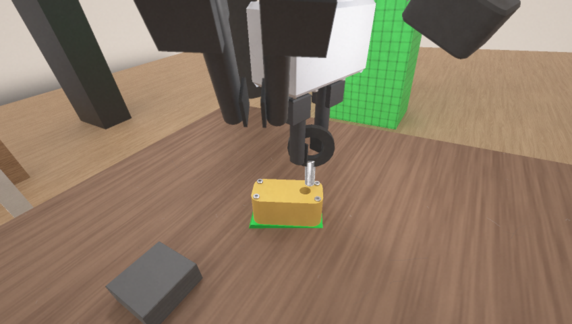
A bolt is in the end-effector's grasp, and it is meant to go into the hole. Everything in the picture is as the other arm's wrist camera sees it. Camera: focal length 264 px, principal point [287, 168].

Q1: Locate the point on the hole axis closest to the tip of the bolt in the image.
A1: [305, 188]
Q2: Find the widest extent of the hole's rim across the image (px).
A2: 11 px
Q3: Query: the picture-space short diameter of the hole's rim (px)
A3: 7 px
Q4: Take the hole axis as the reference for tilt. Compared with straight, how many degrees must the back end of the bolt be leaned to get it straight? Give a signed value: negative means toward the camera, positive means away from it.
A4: +2.6°
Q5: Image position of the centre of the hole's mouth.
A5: [305, 190]
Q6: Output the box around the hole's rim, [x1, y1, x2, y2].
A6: [299, 187, 310, 194]
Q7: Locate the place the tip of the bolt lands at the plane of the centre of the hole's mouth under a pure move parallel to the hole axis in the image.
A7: [309, 185]
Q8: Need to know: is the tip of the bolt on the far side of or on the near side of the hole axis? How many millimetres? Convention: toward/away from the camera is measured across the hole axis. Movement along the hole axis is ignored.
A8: far side, 7.8 mm
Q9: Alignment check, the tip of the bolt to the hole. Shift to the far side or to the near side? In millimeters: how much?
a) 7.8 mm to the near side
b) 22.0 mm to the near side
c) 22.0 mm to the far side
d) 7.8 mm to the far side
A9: a
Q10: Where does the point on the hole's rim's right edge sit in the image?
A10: [310, 191]
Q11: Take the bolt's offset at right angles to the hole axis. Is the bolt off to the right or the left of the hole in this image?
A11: The right
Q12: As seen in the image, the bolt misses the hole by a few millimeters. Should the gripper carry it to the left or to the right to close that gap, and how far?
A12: To the left, 4.0 mm
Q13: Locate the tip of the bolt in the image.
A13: [309, 183]
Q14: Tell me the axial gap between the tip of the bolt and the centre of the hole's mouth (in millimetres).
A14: 3.1 mm
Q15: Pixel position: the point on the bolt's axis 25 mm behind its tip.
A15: [310, 163]
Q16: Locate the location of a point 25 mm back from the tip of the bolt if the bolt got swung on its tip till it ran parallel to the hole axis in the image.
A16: [310, 162]
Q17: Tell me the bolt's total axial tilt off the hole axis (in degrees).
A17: 2.8°
